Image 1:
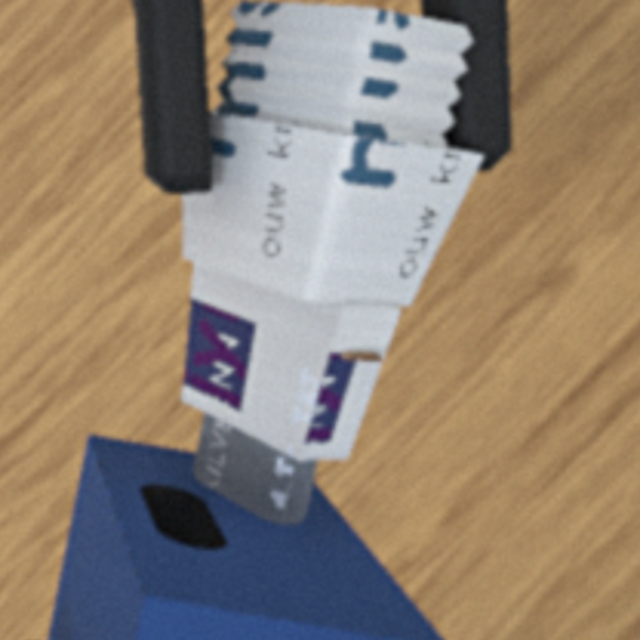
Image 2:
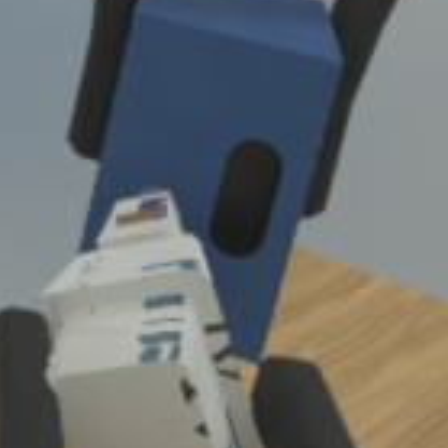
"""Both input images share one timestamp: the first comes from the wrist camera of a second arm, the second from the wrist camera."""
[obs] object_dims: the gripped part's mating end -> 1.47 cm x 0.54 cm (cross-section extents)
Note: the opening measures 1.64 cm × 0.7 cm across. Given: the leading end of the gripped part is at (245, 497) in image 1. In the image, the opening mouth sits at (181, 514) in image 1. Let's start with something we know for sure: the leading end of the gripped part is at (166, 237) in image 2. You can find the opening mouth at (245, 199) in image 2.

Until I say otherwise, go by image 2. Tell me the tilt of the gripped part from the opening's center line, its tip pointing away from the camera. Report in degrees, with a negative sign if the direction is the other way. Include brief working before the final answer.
Tip at (166, 237)
30 mm back along its center line: (154, 349)
If it were straight, that would be at (152, 346)
The difference has a component of 2.1 px farther from the camera
At about 8.53 px/mm, that's 2.1 / 8.53 = 0.2 mm
Its back end leans asin(0.2 / 30) = 0° that way
Final answer: 0

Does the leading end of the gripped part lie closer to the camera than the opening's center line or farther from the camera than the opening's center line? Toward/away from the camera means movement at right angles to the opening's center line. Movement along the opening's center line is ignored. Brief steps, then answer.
Image 2: tip at (166, 237), opening at (245, 199)
Image 1: tip at (245, 497), opening at (181, 514)
Let g be the gap along the axis, d the offset away from image 2's camera, and s the offset to the right in image 2
s ≈ -9.7 mm
In image 2 it looks 5.4 mm out along the axis: 0.36 g + 0.93 d + 0.07 s = 5.4
In image 1 it looks 3.5 mm out along the axis: 0.94 g + 0.3 d - 0.14 s = 3.5
Solving: g = 0.2 mm, d = 6.5 mm
Final answer: farther

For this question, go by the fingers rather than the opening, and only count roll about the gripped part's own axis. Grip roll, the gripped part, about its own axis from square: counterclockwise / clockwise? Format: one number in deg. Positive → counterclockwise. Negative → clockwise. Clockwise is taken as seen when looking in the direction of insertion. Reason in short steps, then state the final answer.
Across its tip, its midline runs from (147, 241) to (185, 234)
Square in the fingers, that would run from (146, 232) to (185, 243)
So it's rolled about 28° counterclockwise
Final answer: 28

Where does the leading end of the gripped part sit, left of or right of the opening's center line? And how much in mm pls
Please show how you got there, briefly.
Tip at (166, 237), opening at (245, 199)
Gap along the axis ≈ 0.2 mm
Pushed straight in, it lands at (166, 236)
Its miss has a component of 77.0 px left
Scale that way ≈ 7.98 px/mm
Offset = 77.0 / 7.98 = 9.6 mm
Final answer: 9.6 mm left

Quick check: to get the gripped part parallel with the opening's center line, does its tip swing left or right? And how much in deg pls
1 degree right

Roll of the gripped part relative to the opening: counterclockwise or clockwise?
counterclockwise

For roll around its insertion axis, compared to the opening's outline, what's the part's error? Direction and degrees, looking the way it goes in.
Counterclockwise 29°
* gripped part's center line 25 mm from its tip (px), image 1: (294, 268)
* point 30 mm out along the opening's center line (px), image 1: (245, 222)
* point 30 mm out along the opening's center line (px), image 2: (247, 303)
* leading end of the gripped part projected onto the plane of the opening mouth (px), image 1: (245, 499)

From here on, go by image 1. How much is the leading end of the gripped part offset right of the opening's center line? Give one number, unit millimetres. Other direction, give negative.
5.8

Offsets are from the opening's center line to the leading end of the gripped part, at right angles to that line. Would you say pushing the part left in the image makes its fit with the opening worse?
No
